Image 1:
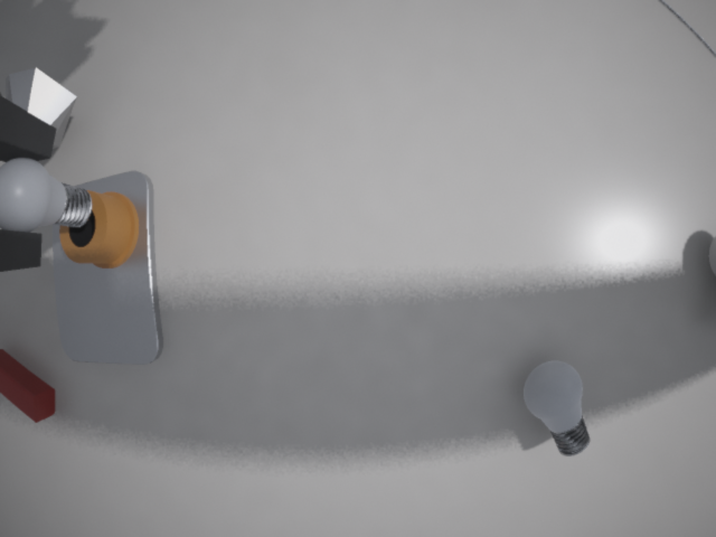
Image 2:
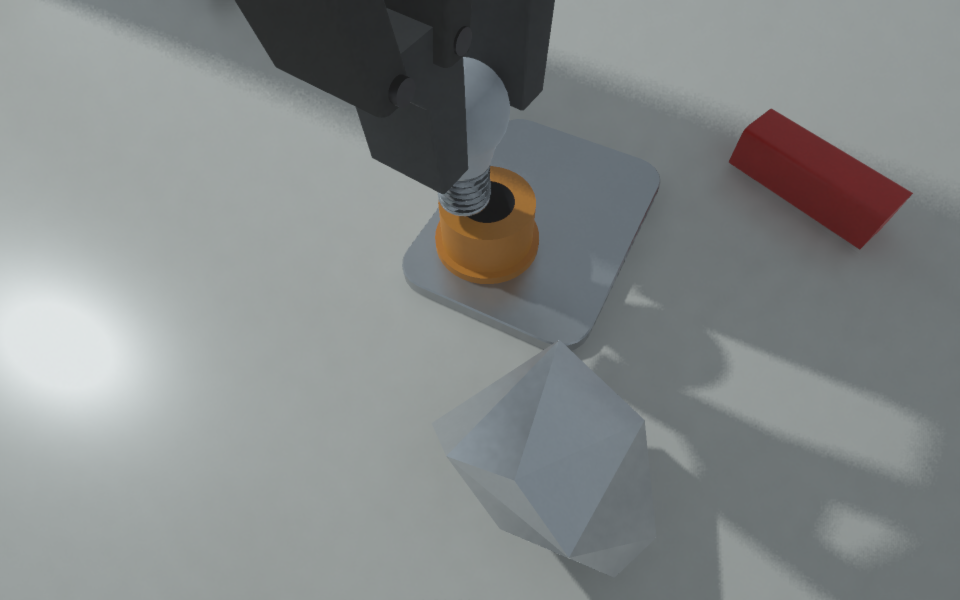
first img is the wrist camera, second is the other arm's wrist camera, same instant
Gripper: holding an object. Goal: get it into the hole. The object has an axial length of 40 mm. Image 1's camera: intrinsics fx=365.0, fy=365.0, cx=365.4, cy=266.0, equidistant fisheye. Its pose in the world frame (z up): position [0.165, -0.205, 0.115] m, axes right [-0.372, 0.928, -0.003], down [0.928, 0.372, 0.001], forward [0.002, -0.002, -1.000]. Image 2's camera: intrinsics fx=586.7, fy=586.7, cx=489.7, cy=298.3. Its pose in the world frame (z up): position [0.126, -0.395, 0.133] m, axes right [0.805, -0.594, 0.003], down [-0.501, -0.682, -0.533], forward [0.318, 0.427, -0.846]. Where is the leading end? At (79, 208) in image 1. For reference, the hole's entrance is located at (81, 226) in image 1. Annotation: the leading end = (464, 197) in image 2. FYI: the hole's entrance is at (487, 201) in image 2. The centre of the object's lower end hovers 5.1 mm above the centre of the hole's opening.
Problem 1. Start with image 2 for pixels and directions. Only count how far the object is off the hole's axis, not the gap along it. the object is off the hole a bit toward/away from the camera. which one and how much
toward, 3.0 mm

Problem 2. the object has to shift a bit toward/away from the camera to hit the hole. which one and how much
away, 3.0 mm
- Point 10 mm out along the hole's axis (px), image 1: (63, 223)
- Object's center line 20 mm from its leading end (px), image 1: (40, 200)
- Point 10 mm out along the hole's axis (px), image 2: (487, 175)
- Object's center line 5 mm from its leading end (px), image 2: (463, 184)
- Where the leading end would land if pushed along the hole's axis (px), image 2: (465, 210)
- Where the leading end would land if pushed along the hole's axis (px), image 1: (88, 209)

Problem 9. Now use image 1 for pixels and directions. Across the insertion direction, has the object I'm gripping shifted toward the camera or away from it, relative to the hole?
It has shifted toward the camera.
